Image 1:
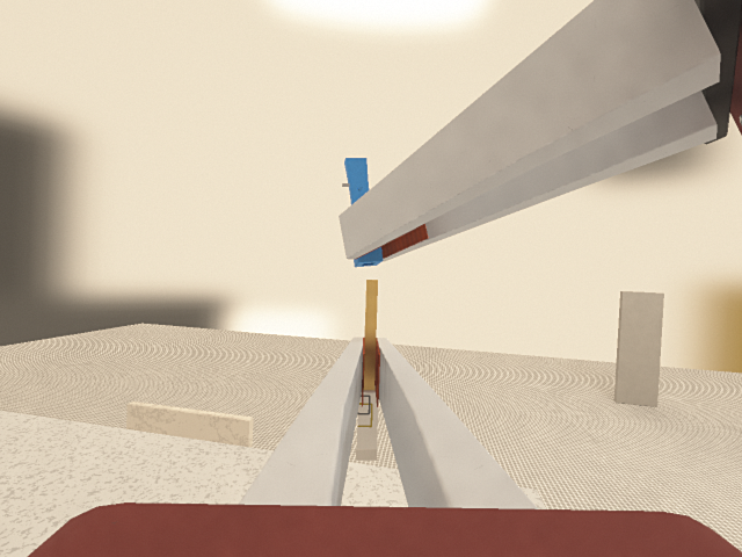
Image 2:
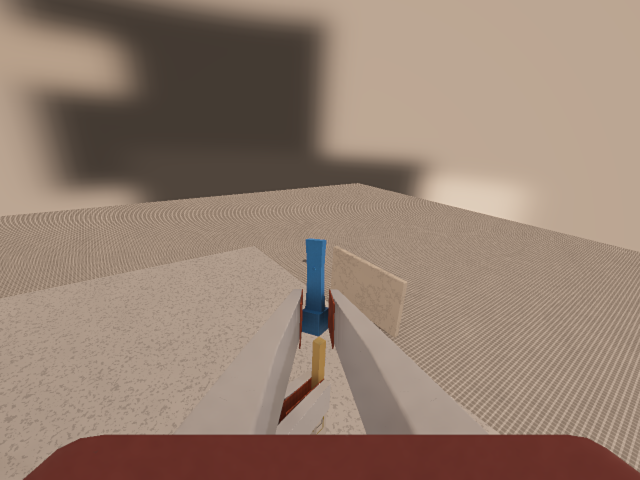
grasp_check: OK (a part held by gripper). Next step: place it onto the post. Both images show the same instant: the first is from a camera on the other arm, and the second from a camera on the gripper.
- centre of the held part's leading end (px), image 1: (368, 264)
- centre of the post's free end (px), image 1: (372, 279)
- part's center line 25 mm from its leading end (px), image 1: (362, 214)
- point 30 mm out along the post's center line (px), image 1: (374, 218)
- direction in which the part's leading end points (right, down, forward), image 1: [0.12, 0.99, -0.11]
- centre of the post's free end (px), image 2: (319, 340)
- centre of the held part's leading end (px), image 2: (315, 330)
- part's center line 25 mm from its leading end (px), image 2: (315, 289)
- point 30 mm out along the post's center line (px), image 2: (321, 297)
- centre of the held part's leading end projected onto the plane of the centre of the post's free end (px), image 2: (314, 340)
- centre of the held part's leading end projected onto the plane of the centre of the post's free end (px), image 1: (368, 279)
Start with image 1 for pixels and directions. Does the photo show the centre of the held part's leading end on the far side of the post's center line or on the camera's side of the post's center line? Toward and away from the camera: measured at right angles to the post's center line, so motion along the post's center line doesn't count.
camera's side
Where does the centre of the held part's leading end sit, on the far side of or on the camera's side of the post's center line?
camera's side
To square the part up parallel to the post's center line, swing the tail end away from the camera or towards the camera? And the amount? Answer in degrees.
7.8 degrees towards
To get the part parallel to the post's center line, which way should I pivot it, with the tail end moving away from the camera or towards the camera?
towards
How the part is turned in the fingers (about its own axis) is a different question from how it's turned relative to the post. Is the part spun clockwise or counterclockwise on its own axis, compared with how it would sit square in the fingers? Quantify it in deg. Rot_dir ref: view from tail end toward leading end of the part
30.4 degrees clockwise
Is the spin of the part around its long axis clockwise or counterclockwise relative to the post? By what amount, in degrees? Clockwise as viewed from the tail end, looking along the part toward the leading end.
12.9 degrees counterclockwise
